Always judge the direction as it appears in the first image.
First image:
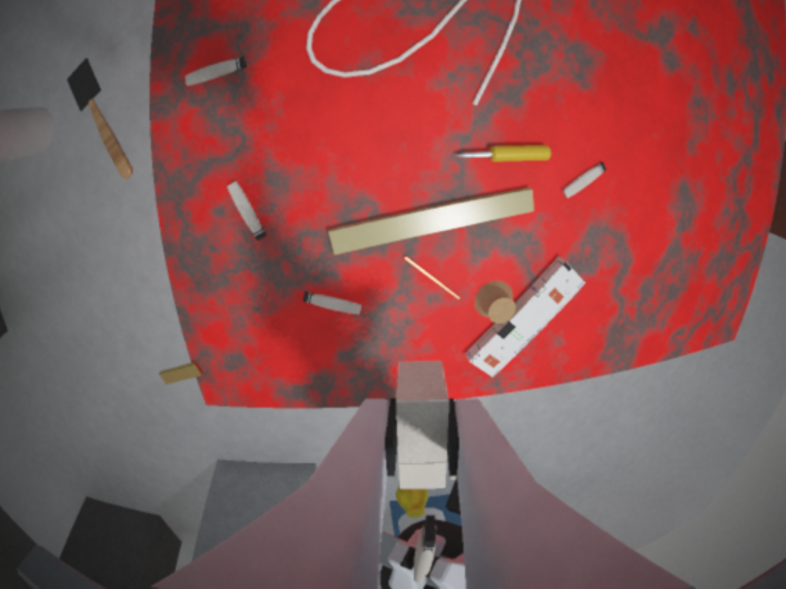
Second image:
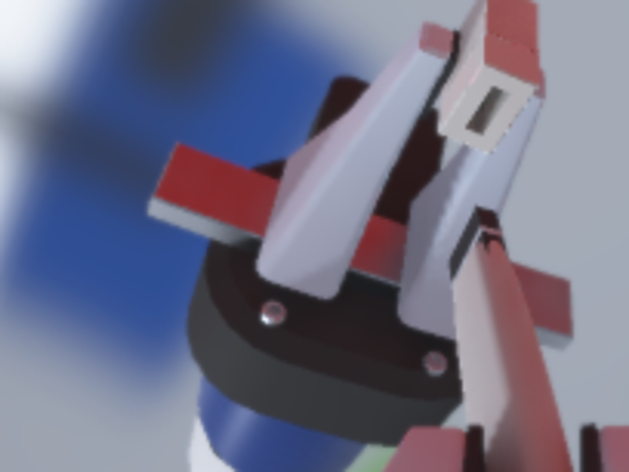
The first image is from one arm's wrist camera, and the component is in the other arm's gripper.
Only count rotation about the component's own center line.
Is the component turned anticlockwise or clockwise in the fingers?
anticlockwise
